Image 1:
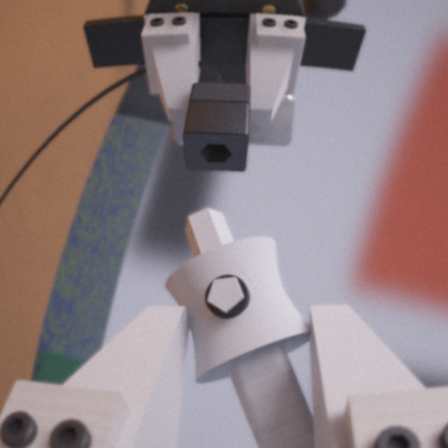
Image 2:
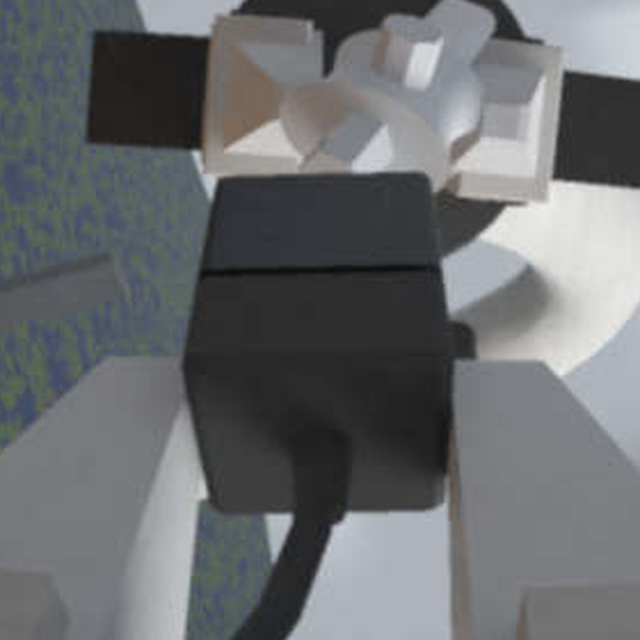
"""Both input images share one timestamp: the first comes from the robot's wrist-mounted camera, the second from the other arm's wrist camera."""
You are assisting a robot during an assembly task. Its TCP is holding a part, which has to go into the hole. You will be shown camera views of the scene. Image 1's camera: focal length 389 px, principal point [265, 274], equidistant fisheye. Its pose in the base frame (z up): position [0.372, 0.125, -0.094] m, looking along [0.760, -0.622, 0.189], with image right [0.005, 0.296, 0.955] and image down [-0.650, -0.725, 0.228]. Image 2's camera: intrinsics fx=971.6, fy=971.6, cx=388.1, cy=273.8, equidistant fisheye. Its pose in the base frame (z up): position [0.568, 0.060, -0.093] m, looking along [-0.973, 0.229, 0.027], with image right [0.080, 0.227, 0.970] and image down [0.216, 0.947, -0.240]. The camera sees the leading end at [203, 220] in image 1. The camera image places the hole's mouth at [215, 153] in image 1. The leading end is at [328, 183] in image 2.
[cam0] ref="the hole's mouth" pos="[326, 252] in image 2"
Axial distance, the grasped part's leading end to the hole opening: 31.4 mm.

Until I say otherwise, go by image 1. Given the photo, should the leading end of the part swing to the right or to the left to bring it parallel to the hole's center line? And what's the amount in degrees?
Right, 20.6°
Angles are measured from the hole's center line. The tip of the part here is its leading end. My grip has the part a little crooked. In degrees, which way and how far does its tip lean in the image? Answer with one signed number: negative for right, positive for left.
20.6°
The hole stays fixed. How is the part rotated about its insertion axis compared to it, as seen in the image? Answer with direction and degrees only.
counterclockwise 14.7 degrees
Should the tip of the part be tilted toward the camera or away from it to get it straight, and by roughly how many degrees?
Toward the camera, 6.0°
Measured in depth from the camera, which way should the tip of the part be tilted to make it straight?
Toward the camera
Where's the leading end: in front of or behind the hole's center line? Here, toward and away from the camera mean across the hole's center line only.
In front
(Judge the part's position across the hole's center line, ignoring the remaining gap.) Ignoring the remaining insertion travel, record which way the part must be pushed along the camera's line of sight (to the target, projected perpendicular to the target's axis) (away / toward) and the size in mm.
Away, 13 mm
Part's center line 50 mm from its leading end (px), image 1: [287, 436]
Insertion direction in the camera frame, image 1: [0.00, -0.92, 0.40]
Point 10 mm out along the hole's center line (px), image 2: [327, 192]
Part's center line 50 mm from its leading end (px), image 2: [439, 48]
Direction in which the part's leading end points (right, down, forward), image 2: [-0.32, 0.53, -0.78]
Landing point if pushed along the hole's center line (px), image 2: [324, 354]
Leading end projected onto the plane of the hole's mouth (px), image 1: [213, 123]
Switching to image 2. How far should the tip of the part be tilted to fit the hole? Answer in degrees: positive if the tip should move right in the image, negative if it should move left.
+21.2°
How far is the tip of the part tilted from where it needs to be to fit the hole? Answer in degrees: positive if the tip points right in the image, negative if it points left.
-21.2°
